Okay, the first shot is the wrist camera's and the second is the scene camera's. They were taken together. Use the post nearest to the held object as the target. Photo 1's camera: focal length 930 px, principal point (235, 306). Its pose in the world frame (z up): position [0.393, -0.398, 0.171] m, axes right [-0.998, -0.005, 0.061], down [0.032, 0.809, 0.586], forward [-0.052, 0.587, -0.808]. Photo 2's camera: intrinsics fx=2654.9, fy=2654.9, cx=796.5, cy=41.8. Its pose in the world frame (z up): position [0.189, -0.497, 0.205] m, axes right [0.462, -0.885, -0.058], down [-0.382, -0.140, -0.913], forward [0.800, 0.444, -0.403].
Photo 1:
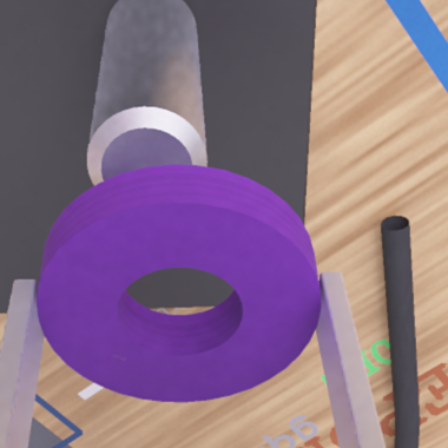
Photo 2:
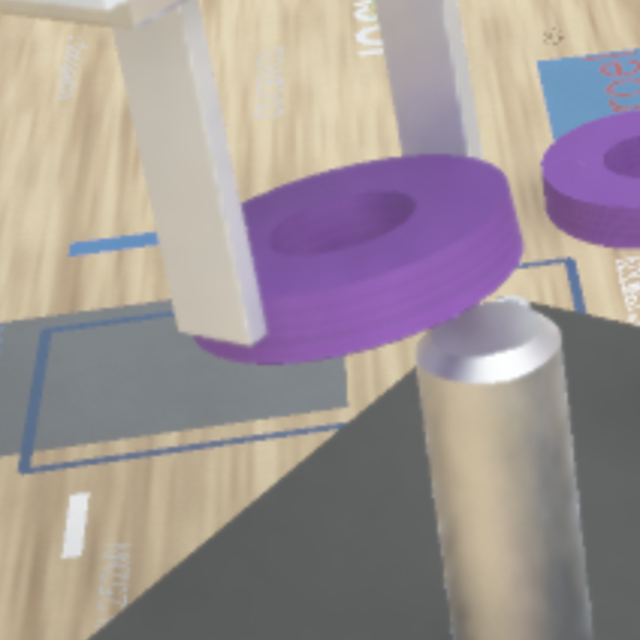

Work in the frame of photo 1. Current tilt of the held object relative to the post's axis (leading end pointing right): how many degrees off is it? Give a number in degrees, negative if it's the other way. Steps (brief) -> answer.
Leading end at (179, 272)
10 mm back along its center line: (180, 324)
If it were straight, that would be at (180, 315)
The difference has a component of 0.6 px left
At about 7.58 px/mm, that's 0.6 / 7.58 = 0.1 mm
Its rear end leans asin(0.1 / 10) = 1° that way, so its leading end points right
Answer: 1
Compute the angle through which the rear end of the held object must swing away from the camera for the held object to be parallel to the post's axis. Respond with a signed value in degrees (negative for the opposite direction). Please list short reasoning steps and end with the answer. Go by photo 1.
Leading end at (179, 272)
10 mm back along its center line: (180, 324)
If it were straight, that would be at (180, 315)
The difference has a component of 9.9 px away from the camera
At about 6.07 px/mm, that's 9.9 / 6.07 = 1.6 mm
Its rear end leans asin(1.6 / 10) = 9° that way, so its leading end points toward the camera
Answer: -9
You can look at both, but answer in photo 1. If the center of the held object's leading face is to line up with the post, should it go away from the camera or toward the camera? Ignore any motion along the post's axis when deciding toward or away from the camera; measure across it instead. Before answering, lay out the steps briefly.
Photo 1: leading end at (179, 272), post at (147, 169)
Photo 2: leading end at (359, 286), post at (486, 329)
Let g be the gap along the axis, d the offset away from photo 1's camera, and s the offset to the right in photo 1
s ≈ 4.5 mm
In photo 1 it looks 14.1 mm out along the axis: 0.46 g + 0.89 d - 0.03 s = 14.1
In photo 2 it looks 6.6 mm out along the axis: 0.87 g + 0.31 d - 0.38 s = 6.6
Solving: g = 4.7 mm, d = 13.6 mm
Answer: toward
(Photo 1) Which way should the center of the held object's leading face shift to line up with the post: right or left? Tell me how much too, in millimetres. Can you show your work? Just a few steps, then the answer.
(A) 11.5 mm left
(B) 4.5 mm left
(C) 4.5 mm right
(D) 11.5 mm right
Leading end at (179, 272), post at (147, 169)
Gap along the axis ≈ 4.6 mm
Pushed straight on, it lands at (179, 255)
Its miss has a component of 32.6 px right
Scale that way ≈ 7.18 px/mm
Offset = 32.6 / 7.18 = 4.5 mm
Answer: B
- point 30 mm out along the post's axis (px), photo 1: (142, 298)
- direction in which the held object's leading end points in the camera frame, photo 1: [-0.05, -0.71, 0.70]
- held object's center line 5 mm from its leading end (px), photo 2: (348, 246)
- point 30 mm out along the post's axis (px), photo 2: (456, 86)
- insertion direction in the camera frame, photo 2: [0.06, 0.91, 0.40]
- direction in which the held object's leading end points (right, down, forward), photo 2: [0.20, 0.93, 0.31]
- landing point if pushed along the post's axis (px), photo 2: (364, 322)
